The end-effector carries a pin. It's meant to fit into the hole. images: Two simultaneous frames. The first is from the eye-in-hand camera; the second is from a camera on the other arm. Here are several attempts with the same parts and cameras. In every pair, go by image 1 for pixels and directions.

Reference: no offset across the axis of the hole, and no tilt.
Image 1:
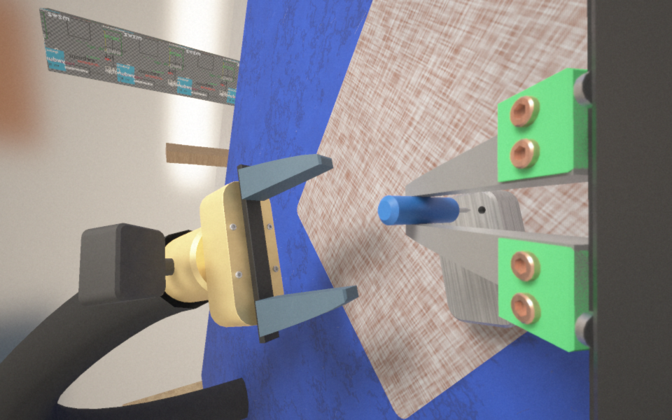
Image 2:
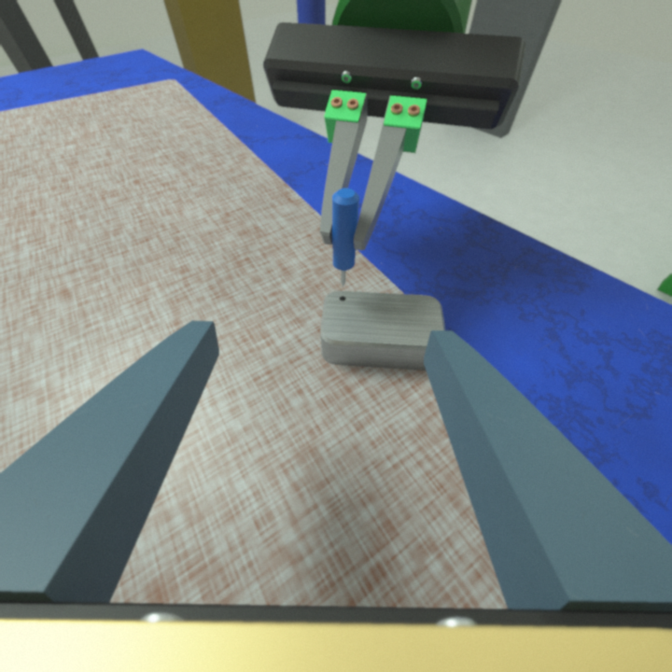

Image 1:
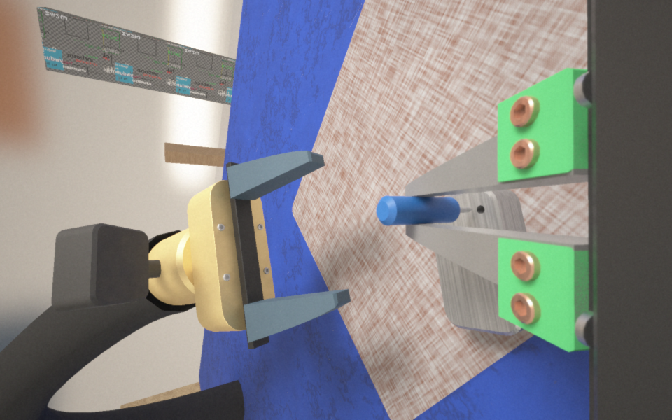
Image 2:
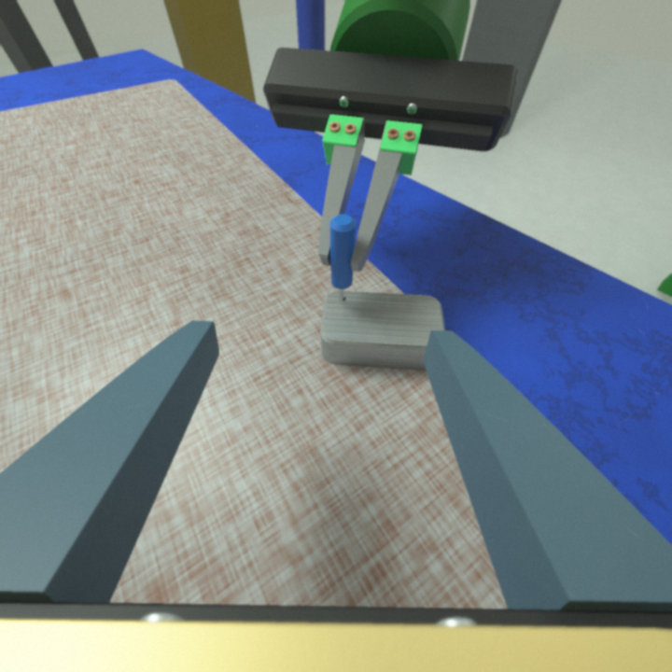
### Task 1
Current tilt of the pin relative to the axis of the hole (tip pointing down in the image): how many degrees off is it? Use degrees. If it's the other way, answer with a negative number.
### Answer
0
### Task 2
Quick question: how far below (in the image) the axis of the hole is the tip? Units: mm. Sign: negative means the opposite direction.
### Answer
0.1
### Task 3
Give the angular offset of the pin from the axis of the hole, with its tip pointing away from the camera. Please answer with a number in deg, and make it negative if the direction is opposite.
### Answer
-2
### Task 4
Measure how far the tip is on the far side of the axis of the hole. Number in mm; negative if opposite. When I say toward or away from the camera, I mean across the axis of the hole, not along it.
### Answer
3.4
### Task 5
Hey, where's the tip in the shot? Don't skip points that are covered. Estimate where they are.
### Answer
(472, 209)
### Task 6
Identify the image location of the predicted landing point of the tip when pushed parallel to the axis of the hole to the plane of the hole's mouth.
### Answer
(473, 209)
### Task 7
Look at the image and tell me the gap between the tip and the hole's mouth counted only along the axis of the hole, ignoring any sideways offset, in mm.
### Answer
0.8 mm

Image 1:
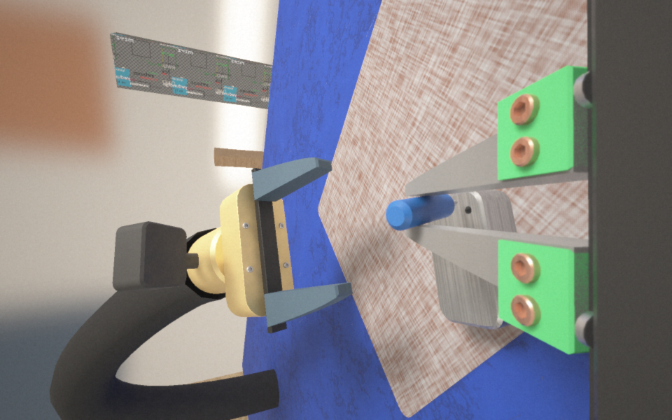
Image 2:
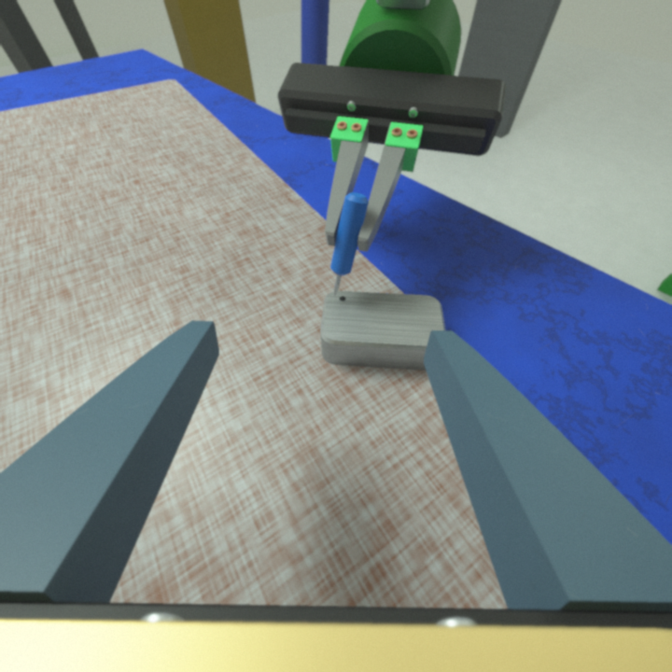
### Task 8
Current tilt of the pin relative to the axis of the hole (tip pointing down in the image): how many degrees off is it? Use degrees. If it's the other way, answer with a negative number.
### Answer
-6
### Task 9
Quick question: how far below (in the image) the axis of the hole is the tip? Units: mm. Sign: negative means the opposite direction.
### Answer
-4.1
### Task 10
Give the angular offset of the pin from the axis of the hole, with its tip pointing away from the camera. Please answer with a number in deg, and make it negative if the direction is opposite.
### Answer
20
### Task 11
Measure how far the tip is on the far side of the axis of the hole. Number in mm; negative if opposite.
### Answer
3.2
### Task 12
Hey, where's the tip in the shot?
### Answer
(457, 201)
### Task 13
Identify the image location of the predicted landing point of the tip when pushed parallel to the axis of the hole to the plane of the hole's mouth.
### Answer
(463, 202)
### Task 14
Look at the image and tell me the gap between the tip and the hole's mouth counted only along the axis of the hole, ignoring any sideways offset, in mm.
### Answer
3.7 mm

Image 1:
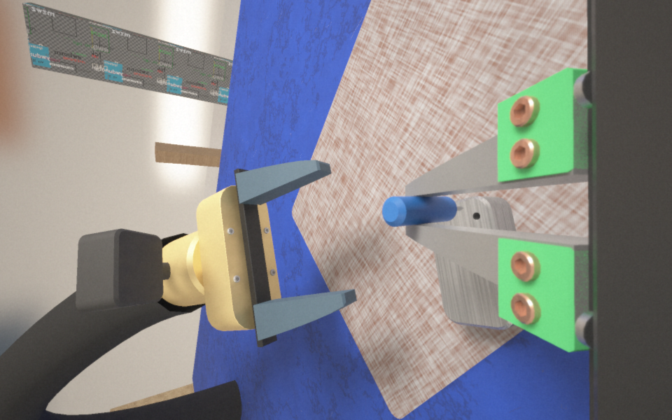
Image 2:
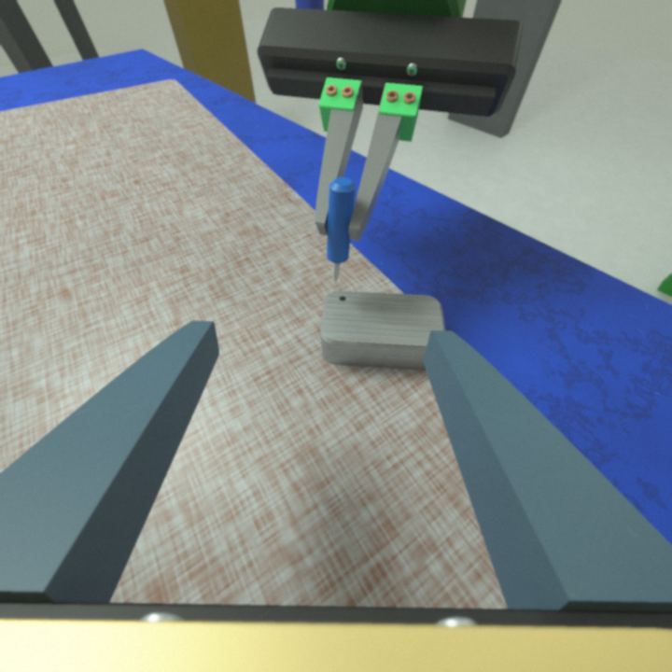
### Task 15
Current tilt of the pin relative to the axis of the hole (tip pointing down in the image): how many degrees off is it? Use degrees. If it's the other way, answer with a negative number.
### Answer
-2
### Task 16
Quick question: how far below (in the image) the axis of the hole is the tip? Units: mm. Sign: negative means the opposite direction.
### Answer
-4.2
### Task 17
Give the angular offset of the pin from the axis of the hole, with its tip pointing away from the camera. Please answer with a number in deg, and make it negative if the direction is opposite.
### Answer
5
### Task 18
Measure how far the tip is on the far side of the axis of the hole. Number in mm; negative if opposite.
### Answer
-0.2
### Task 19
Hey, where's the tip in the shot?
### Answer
(463, 208)
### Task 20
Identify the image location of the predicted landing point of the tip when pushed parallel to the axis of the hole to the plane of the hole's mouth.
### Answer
(476, 208)
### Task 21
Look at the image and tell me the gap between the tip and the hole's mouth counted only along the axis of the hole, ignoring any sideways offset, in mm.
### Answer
11.9 mm

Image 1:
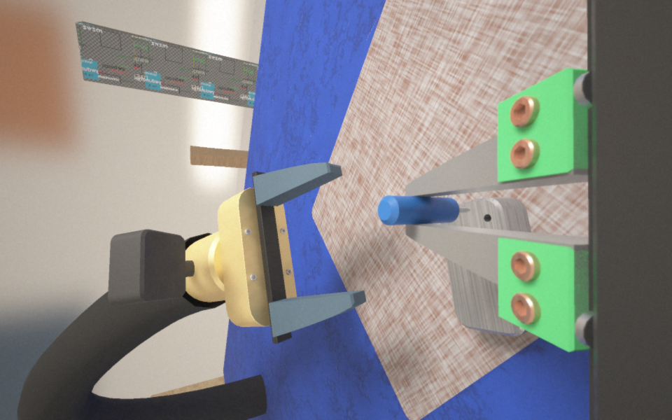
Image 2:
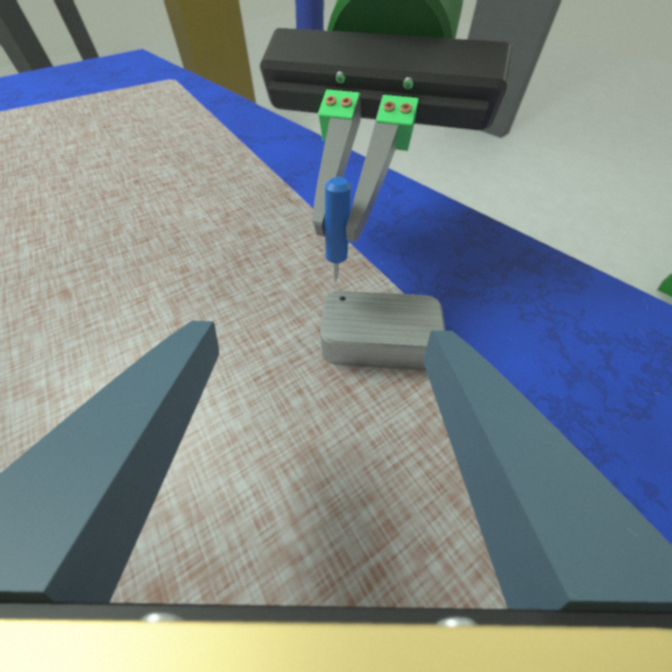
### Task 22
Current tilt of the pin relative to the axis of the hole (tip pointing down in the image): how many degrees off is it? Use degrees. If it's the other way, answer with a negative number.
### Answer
0
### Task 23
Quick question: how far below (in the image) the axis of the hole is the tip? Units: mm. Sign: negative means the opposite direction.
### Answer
-4.1
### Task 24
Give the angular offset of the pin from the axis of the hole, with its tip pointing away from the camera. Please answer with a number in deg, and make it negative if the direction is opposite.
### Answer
4
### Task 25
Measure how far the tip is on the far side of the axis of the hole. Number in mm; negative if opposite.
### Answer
0.3
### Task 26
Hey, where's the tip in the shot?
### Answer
(470, 210)
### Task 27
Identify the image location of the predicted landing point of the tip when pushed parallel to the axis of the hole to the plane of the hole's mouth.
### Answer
(486, 210)
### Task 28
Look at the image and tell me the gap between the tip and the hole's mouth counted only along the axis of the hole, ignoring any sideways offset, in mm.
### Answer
12.6 mm
